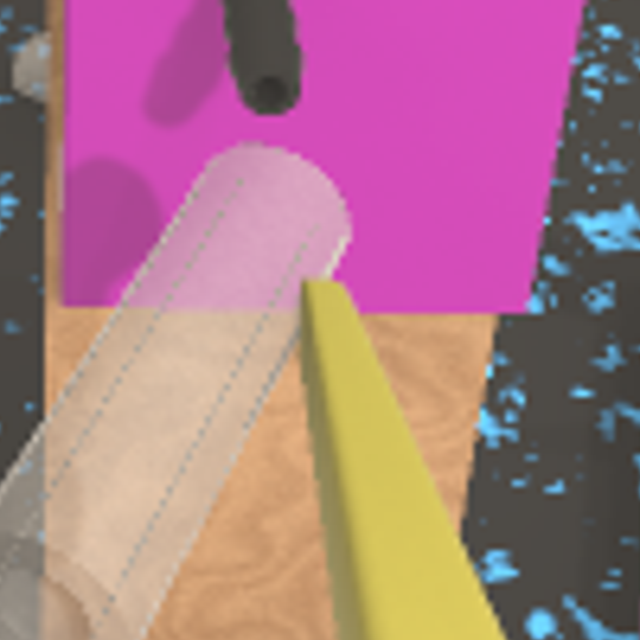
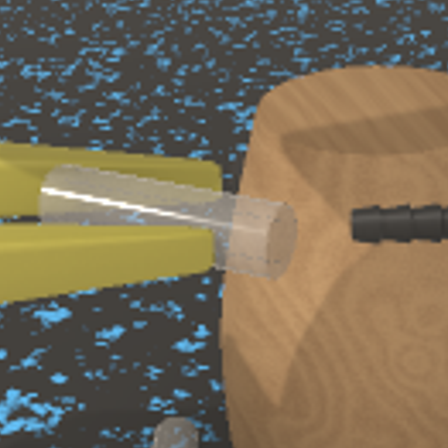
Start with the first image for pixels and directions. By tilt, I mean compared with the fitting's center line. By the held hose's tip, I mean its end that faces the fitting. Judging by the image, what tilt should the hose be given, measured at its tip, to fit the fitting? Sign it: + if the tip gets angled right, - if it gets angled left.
-25°

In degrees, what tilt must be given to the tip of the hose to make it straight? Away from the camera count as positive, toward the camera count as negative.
-5°

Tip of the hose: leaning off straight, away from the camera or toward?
Away

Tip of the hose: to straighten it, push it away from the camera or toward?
Toward

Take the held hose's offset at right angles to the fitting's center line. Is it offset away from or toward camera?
Away

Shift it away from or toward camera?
Toward

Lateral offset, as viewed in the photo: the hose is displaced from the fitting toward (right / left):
Left

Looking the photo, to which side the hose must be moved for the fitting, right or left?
Right

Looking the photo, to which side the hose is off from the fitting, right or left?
Left
